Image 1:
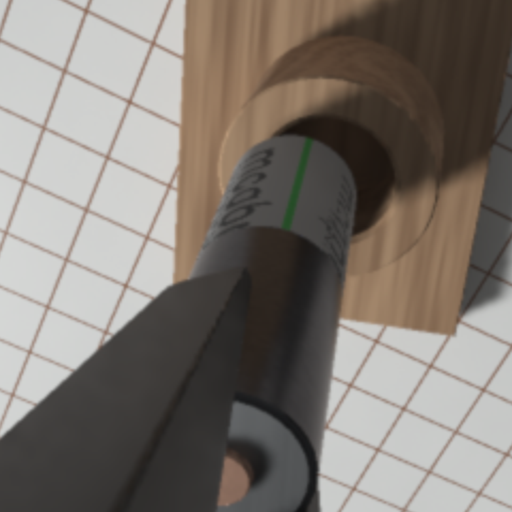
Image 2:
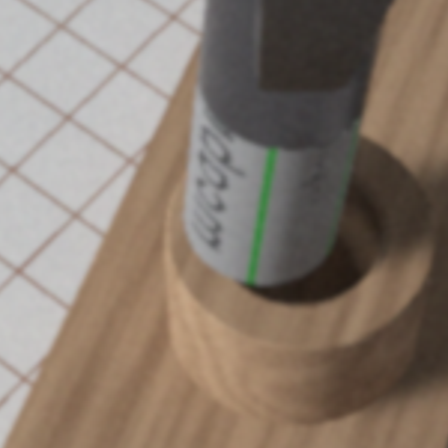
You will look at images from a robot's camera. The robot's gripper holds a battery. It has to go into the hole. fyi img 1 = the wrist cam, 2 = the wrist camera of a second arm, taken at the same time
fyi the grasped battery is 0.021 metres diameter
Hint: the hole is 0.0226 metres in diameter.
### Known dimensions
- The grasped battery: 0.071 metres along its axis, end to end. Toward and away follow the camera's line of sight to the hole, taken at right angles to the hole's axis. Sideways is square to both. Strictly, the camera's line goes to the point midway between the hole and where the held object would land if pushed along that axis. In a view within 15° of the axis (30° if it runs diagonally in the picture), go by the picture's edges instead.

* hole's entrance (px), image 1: (328, 182)
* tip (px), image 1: (293, 192)
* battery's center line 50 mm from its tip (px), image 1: (247, 363)
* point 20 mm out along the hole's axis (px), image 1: (309, 235)
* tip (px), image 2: (260, 219)
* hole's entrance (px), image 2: (300, 230)
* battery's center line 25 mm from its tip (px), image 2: (277, 116)
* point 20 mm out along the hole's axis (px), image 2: (307, 149)
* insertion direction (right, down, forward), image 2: [0.00, 0.49, 0.87]
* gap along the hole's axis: 2.5 mm
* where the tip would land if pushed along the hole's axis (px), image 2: (259, 228)
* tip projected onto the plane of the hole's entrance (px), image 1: (296, 186)

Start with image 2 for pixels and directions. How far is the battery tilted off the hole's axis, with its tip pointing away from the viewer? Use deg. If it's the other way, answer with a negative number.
1

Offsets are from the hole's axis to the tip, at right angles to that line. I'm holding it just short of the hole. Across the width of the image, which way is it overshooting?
To the left.

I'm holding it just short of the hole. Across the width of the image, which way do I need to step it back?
To the right.

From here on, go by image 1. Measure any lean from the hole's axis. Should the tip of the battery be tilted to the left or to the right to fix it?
The tip should be tilted to the right.

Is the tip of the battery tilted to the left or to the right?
The tip is tilted to the left.
